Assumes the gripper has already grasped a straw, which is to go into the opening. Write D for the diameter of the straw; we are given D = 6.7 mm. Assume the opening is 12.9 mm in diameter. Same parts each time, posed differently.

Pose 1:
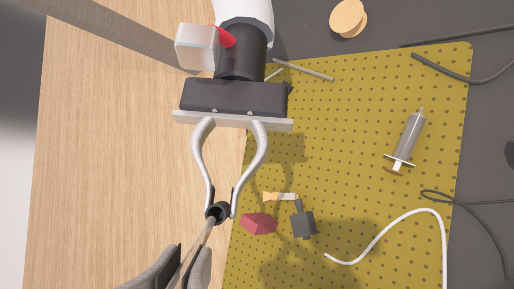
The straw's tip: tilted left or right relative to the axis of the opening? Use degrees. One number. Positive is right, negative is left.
-5

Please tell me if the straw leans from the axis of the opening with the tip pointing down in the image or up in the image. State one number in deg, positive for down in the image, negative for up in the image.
-4
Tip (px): (211, 220)
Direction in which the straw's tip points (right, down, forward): [-0.06, 0.06, 1.00]

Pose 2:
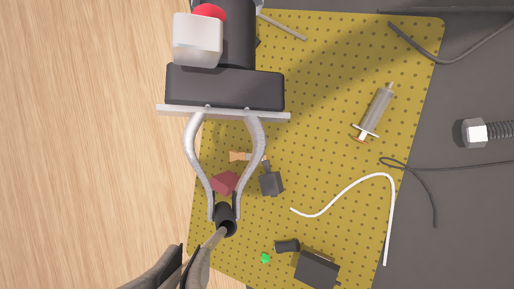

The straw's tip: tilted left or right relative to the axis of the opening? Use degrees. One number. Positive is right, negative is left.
9

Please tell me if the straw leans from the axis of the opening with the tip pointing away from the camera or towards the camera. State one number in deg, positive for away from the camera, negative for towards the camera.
20
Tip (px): (222, 230)
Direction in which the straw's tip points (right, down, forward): [0.02, 0.14, 0.99]

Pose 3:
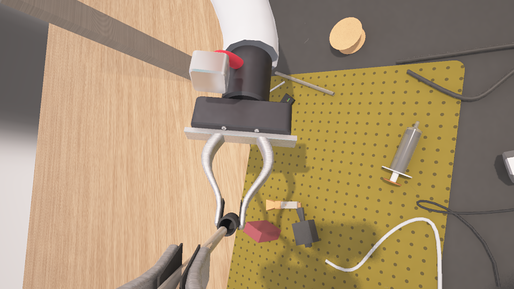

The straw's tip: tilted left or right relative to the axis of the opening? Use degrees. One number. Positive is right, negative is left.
0

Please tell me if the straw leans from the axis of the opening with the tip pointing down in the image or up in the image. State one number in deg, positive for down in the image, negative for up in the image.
0
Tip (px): (222, 230)
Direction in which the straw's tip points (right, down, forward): [0.02, 0.14, 0.99]

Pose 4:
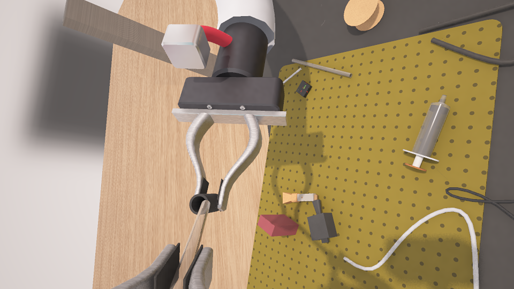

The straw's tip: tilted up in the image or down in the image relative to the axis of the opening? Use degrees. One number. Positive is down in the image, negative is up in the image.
-15

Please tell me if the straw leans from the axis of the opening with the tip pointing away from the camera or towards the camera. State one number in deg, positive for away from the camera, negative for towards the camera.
16
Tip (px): (205, 204)
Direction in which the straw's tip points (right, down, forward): [-0.09, -0.06, 0.99]
